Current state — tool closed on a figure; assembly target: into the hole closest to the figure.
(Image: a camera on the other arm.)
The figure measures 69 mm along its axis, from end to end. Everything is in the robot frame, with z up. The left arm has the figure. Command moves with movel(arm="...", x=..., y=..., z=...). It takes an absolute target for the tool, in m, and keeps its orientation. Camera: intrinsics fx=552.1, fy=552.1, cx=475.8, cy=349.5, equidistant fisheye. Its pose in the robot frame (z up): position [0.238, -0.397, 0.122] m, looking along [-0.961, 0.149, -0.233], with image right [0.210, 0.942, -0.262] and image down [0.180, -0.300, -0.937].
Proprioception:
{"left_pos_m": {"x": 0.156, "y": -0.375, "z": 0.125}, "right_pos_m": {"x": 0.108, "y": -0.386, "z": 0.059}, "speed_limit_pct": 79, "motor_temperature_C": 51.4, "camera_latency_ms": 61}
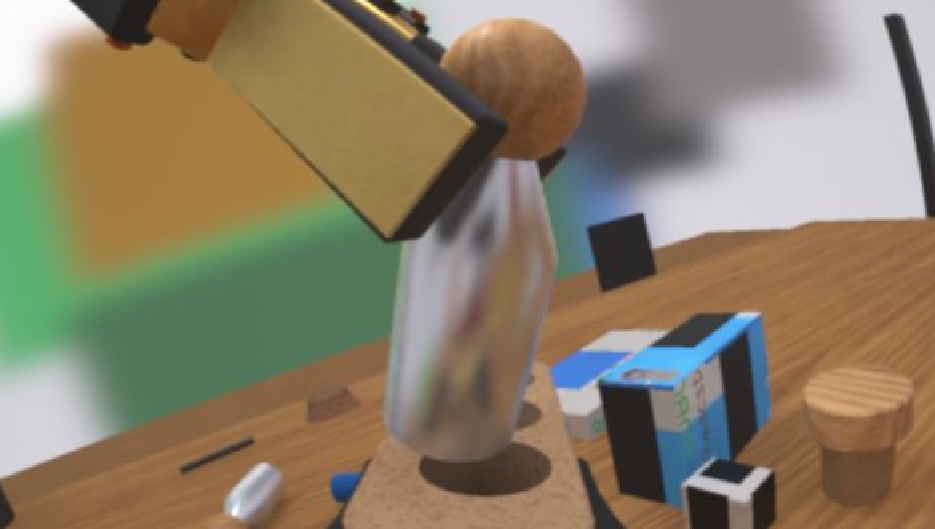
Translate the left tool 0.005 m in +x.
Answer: movel(arm="left", x=0.161, y=-0.375, z=0.125)
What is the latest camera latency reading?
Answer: 61 ms
